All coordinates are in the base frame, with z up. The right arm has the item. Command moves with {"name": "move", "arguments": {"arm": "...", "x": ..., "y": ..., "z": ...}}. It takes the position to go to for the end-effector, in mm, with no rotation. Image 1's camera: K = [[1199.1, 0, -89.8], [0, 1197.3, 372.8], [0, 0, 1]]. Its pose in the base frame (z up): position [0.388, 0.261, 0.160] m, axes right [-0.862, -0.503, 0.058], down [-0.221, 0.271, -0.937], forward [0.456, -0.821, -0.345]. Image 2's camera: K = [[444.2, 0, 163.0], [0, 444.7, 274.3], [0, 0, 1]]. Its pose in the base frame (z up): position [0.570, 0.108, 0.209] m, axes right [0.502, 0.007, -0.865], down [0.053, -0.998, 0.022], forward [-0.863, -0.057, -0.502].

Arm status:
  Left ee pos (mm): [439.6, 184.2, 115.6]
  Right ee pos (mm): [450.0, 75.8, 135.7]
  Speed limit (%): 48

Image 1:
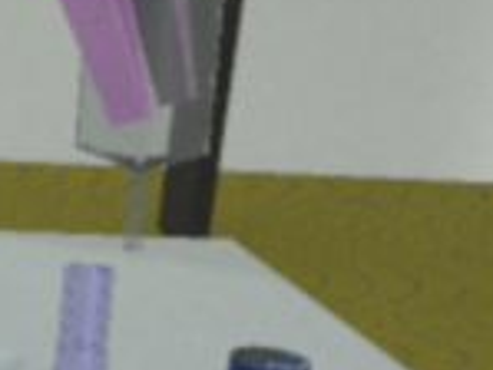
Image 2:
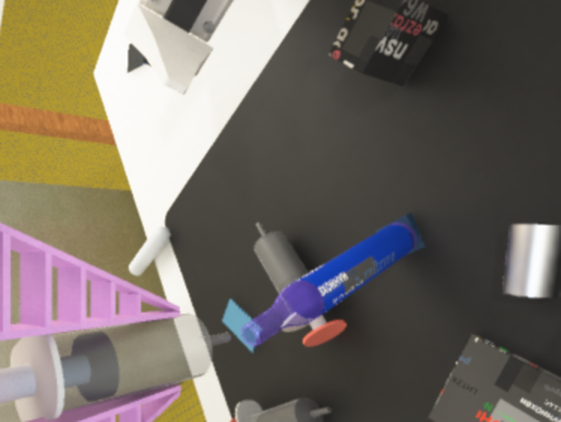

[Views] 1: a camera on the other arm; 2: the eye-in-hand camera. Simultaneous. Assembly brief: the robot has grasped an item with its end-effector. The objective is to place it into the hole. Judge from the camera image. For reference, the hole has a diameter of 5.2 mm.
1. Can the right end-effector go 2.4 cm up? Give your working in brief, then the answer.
Now at [450.0, 75.8, 135.7]
Move by [0.0, 0.0, 24.0]
x: 450.0 + 0.0 = 450.0
y: 75.8 + 0.0 = 75.8
z: 135.7 + 24.0 = 159.7
=> {"name": "move", "arguments": {"arm": "right", "x": 450.0, "y": 75.8, "z": 159.7}}
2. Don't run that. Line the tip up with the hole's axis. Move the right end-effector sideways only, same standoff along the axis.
{"name": "move", "arguments": {"arm": "right", "x": 456.9, "y": 75.9, "z": 134.7}}
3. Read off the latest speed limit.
48%
